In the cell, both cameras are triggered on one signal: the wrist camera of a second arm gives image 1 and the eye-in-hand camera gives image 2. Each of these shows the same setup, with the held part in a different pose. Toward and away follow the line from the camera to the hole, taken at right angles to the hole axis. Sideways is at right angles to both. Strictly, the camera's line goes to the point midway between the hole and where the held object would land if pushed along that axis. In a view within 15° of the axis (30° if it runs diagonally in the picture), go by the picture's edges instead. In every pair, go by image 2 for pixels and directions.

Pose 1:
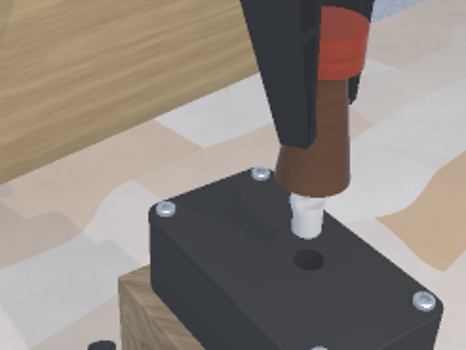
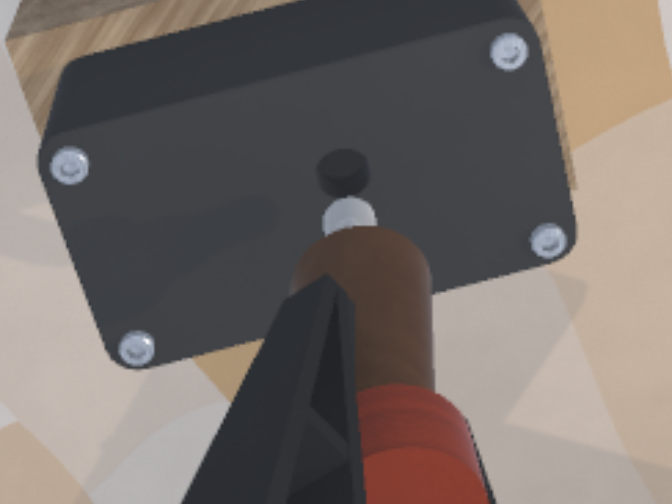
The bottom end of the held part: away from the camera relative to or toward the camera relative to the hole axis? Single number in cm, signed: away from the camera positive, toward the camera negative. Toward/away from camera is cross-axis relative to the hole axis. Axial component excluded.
0.18

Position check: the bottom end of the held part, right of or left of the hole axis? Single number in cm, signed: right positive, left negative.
-0.05

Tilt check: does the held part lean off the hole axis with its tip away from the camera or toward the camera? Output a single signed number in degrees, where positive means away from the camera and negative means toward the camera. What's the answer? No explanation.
0
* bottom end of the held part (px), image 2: (348, 219)
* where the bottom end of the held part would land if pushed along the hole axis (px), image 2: (342, 183)
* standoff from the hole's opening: 1.11 cm

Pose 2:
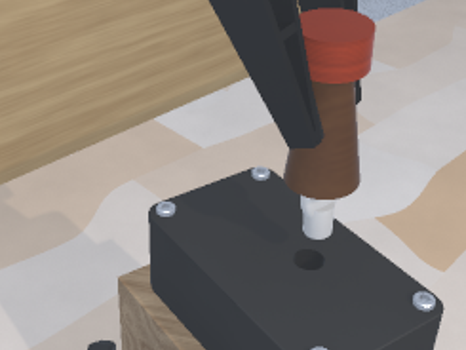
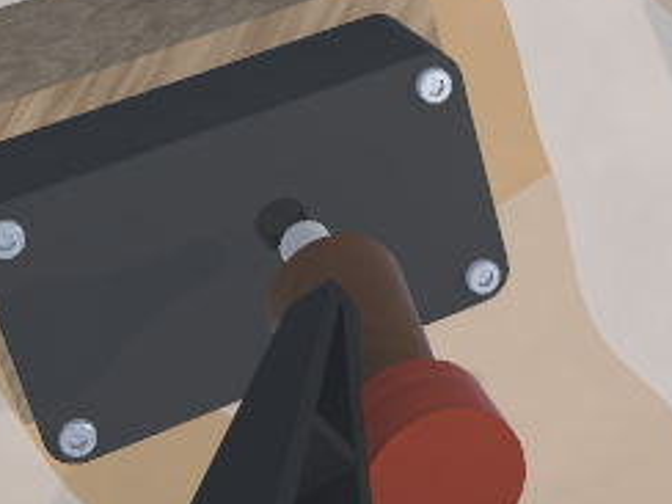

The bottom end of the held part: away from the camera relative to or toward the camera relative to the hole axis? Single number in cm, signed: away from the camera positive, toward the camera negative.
-0.05

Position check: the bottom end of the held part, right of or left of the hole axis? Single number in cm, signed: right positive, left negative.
0.14

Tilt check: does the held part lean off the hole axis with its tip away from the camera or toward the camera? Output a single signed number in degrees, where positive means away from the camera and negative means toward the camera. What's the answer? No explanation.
-2
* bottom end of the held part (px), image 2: (304, 244)
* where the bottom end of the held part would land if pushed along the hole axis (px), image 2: (288, 217)
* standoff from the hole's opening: 1.11 cm
